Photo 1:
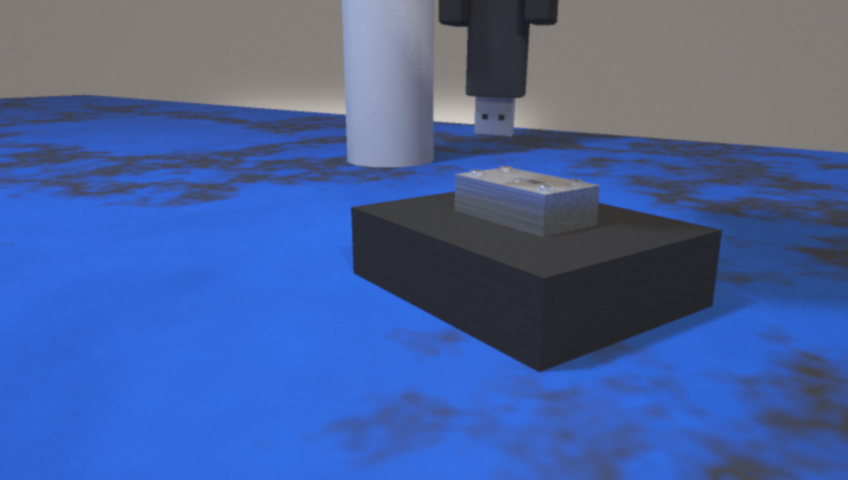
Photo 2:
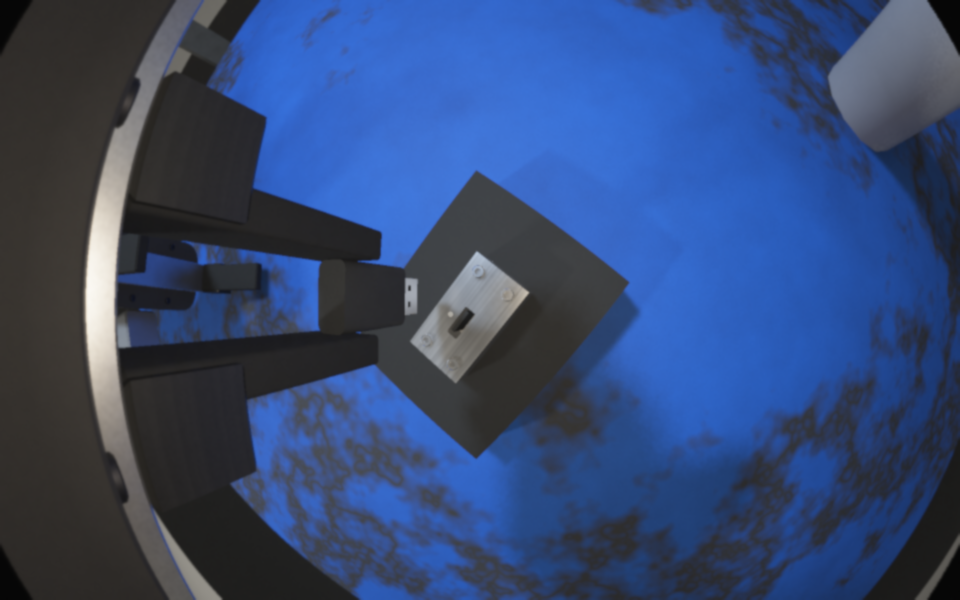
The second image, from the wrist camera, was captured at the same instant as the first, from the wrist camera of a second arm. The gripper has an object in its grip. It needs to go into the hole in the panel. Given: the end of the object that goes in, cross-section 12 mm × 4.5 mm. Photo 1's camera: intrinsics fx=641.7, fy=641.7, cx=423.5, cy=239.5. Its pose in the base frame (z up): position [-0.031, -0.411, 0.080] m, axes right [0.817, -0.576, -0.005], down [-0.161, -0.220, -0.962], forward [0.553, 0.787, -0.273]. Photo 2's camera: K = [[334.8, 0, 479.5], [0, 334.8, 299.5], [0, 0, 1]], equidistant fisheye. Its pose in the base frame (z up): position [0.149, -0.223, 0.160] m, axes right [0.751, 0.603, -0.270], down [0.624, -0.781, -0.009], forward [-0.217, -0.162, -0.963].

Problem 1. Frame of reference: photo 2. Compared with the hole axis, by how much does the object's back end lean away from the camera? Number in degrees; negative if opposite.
1

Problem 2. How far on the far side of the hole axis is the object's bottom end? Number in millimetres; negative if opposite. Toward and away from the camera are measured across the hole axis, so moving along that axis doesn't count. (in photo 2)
11.8

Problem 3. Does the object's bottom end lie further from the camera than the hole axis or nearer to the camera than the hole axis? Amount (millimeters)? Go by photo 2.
further, 11.8 mm

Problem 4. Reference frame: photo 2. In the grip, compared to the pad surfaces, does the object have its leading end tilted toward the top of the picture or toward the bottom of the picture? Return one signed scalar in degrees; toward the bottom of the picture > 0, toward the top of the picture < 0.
-1

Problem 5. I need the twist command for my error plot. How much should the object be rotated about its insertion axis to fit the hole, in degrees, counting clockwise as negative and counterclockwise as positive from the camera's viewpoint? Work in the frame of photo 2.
-37°

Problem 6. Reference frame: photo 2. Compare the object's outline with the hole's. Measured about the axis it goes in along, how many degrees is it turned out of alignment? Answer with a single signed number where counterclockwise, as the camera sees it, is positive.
+37 degrees

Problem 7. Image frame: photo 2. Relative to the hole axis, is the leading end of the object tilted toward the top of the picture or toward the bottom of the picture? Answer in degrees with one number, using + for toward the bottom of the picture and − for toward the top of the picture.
-1

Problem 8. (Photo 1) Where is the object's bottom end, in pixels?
(493, 134)

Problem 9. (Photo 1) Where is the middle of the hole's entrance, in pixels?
(528, 180)

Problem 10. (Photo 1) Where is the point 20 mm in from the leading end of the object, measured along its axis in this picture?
(496, 69)

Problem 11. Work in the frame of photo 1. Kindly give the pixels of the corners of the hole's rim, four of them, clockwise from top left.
(510, 178), (520, 177), (546, 182), (535, 184)

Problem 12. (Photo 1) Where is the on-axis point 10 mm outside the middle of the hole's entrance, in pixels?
(529, 151)

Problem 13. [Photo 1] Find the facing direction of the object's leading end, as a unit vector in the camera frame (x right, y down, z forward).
[-0.01, 0.95, 0.30]

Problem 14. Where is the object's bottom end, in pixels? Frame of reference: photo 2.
(411, 295)

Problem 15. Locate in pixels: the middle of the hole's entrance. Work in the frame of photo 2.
(460, 323)

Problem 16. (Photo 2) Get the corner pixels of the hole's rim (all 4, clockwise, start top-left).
(465, 306), (475, 314), (456, 339), (446, 331)

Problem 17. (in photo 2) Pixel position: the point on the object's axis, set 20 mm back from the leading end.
(379, 296)

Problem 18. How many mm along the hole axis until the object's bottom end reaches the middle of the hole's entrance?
16.7 mm

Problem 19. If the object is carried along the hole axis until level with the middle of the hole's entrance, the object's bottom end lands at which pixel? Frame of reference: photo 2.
(431, 296)

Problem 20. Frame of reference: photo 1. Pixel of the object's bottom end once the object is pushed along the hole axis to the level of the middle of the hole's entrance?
(492, 186)

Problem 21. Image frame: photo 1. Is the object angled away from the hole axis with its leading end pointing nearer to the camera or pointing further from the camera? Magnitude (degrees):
further, 1°
